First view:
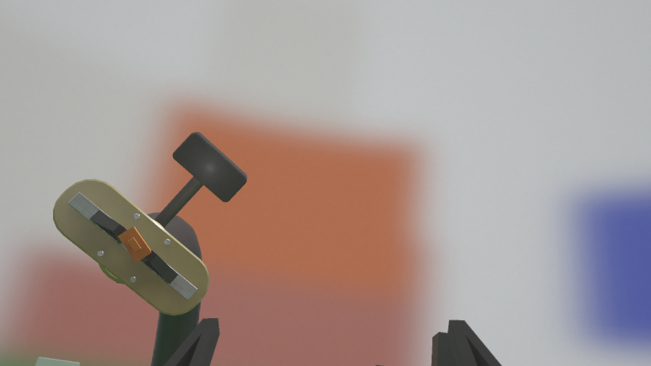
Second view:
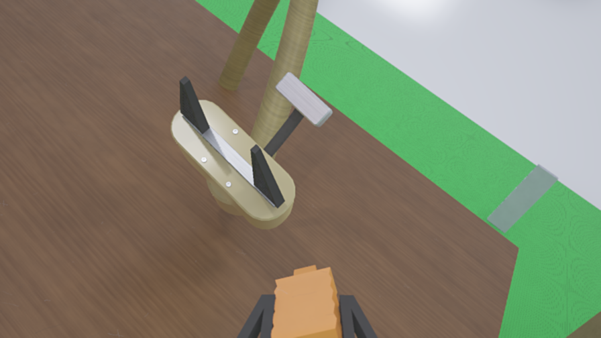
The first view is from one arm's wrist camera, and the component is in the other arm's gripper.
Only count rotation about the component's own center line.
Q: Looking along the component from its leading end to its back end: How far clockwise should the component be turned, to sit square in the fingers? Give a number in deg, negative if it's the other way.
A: -15

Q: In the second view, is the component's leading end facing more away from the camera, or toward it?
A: Away

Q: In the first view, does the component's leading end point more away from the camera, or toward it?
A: Toward
